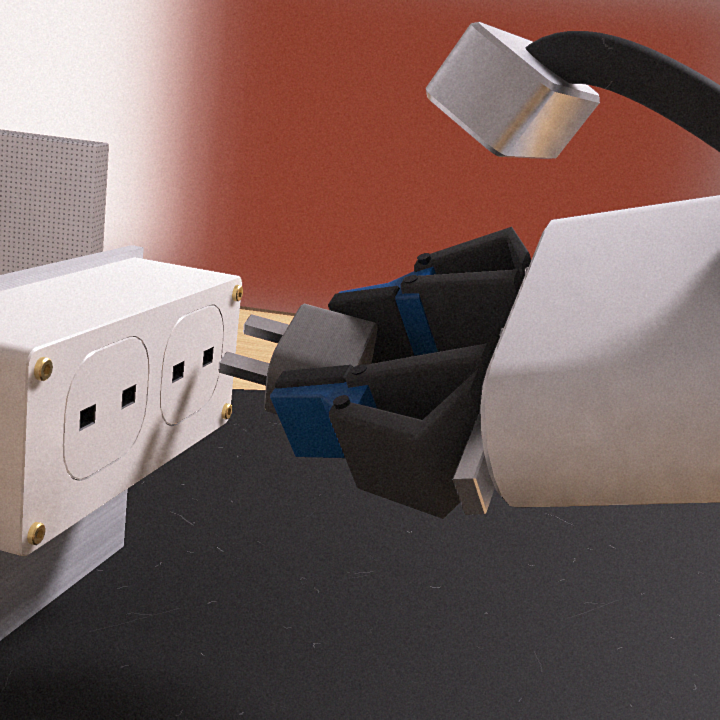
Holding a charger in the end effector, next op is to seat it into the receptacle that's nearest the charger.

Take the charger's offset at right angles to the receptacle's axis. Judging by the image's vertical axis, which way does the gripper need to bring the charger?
Down
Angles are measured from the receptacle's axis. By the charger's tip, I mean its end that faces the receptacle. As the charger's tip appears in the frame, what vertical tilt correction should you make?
Tip tilted down
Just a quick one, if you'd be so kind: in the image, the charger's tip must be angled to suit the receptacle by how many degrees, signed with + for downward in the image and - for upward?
+4°
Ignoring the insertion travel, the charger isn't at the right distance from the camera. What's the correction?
Bring it closer to the camera.
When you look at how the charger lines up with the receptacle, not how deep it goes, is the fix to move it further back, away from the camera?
No
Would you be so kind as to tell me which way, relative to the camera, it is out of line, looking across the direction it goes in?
Away from the camera
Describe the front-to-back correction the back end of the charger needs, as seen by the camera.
Leaning toward the camera
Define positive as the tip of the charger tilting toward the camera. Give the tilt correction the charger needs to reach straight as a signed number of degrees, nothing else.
-7
